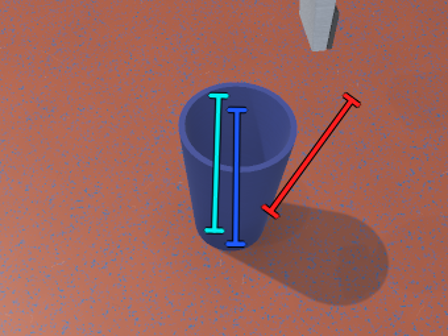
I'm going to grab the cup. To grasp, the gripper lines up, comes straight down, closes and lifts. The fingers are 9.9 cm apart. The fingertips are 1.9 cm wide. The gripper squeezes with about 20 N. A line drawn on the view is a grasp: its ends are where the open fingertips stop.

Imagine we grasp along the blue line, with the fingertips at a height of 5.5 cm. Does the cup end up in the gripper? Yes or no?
Yes
